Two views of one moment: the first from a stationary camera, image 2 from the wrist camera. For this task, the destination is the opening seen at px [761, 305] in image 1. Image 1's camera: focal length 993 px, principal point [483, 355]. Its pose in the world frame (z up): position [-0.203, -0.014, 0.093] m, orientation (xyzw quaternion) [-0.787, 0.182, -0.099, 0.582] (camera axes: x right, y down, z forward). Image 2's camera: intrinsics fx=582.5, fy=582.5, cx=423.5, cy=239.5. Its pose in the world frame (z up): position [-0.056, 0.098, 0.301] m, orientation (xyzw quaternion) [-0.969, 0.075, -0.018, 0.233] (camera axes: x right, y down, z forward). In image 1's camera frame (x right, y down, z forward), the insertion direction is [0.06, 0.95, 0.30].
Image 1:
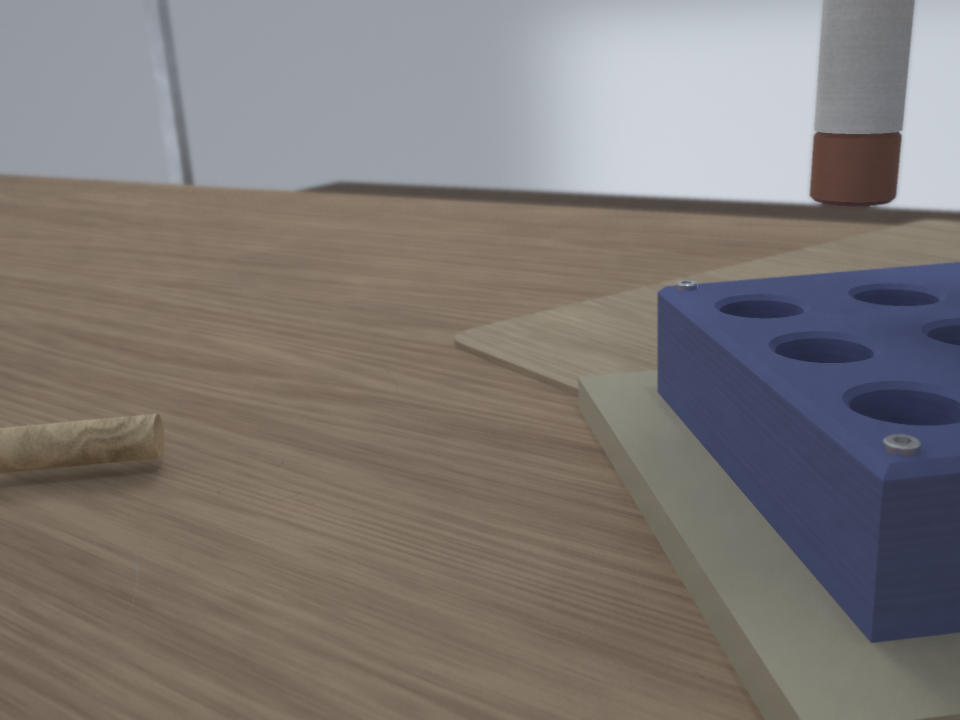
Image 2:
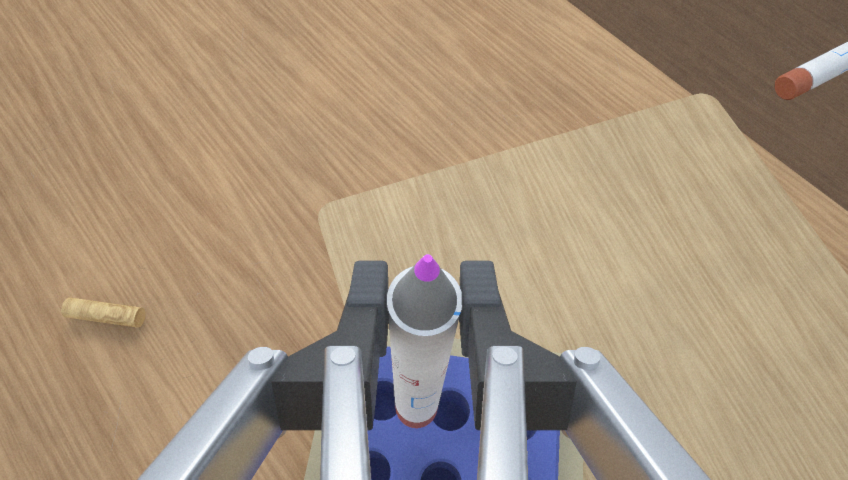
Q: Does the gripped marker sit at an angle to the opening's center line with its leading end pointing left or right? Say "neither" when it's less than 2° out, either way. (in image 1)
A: neither
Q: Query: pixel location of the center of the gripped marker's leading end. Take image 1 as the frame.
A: [851, 200]
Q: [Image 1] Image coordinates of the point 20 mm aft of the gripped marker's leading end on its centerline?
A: [859, 101]
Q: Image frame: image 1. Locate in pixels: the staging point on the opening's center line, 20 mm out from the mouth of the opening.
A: [764, 214]
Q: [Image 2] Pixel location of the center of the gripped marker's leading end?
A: [416, 407]
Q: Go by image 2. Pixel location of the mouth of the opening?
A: [382, 399]
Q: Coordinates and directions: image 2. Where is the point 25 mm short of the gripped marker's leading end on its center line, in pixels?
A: [417, 394]
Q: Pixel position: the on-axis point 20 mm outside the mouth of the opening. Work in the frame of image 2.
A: [379, 389]
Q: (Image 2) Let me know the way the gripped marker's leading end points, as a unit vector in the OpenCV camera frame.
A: [-0.03, 0.45, 0.89]
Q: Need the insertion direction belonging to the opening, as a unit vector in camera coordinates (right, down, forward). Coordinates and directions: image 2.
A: [0.00, 0.46, 0.89]
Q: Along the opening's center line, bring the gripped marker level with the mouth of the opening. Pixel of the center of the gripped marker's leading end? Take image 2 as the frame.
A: [416, 417]
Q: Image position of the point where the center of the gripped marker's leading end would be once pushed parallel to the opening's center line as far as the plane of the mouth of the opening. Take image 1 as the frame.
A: [845, 305]
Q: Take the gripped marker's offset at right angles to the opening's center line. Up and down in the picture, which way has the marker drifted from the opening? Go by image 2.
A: Down
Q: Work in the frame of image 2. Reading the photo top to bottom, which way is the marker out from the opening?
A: Toward the bottom
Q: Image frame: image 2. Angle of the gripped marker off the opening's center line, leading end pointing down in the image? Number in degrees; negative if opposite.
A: 0
